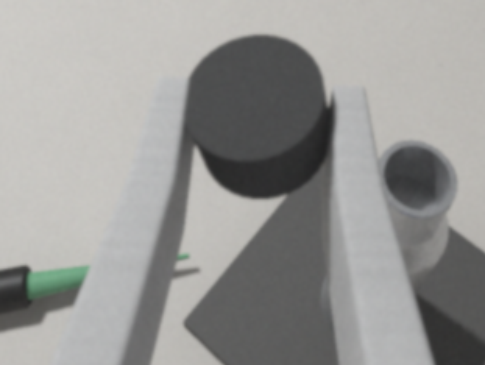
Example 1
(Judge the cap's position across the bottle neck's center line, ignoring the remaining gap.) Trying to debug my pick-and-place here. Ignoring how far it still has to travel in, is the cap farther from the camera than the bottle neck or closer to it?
Closer
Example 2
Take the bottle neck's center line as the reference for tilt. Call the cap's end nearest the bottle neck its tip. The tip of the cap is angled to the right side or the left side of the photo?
It is angled to the right side.
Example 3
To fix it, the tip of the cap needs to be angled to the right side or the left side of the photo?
It needs to be angled to the left side.
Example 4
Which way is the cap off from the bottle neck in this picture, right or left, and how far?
Left, 31.5 mm
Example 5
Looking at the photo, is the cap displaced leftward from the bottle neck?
Yes
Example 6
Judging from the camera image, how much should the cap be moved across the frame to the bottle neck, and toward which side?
31.5 mm toward the right
